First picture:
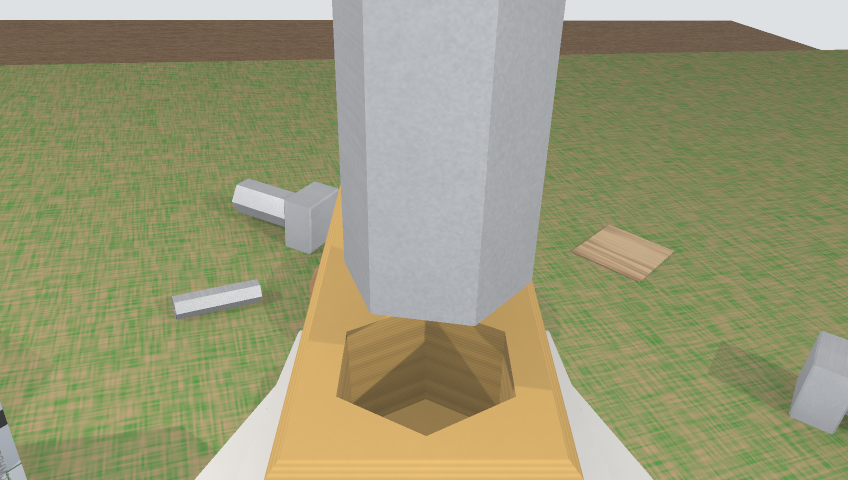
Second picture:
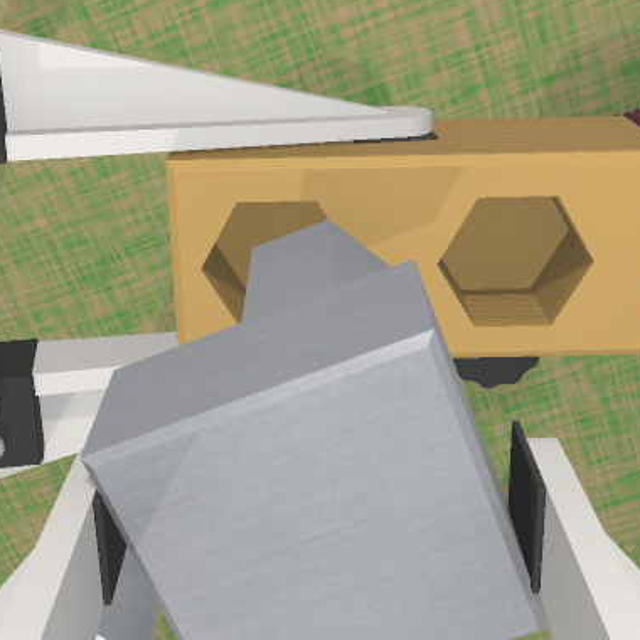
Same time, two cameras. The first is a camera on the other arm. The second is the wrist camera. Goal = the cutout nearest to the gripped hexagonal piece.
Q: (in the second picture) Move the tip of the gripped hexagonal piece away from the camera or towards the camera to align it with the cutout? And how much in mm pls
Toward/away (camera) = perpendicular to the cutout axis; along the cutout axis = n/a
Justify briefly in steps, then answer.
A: The second picture: tip at [316, 295], cutout at [279, 267]
The first picture: tip at [436, 271], cutout at [426, 362]
Let g be the gap along the axis, d the offset away from the second picture's camera, and s the offset to the right in the second picture
s ≈ 6.3 mm
In the second picture it looks 3.8 mm out along the axis: 0.31 g + 0.95 d - 0.05 s = 3.8
In the first picture it looks 12.0 mm out along the axis: 0.76 g - 0.05 d + 0.65 s = 12.0
Solving: g = 10.5 mm, d = 0.9 mm
So: Towards, 0.9 mm
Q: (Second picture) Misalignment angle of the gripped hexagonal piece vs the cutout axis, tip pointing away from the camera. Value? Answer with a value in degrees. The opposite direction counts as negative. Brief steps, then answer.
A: Tip at [316, 295]
50 mm back along its center line: [320, 449]
If it were straight, that would be at [316, 441]
The difference has a component of 7.4 px away from the camera
At about 7.78 px/mm, that's 7.4 / 7.78 = 1.0 mm
Its rear end leans asin(1.0 / 50) = 1° that way, so its tip points towards the camera
So: -1
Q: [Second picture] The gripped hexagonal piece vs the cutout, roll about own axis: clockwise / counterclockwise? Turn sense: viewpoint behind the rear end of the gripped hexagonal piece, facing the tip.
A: Counterclockwise
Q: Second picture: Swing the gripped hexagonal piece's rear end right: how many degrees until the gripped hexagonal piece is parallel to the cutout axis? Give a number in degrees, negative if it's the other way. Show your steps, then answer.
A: Tip at [316, 295]
50 mm back along its center line: [320, 449]
If it were straight, that would be at [316, 441]
The difference has a component of 4.4 px right
At about 8.68 px/mm, that's 4.4 / 8.68 = 0.5 mm
Its rear end leans asin(0.5 / 50) = 1° that way, so its tip points left
So: -1
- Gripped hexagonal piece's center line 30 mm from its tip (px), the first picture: [444, 44]
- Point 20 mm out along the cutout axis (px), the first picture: [426, 232]
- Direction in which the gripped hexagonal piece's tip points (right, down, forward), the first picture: [-0.02, 0.87, 0.49]
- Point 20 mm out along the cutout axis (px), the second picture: [275, 309]
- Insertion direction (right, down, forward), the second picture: [-0.01, -0.34, 0.94]
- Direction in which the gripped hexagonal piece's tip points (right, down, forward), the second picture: [-0.02, -0.36, 0.93]
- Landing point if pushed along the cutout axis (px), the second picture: [316, 274]
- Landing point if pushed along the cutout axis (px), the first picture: [435, 333]
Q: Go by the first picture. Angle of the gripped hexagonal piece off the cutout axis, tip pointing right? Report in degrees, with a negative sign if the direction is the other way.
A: -1
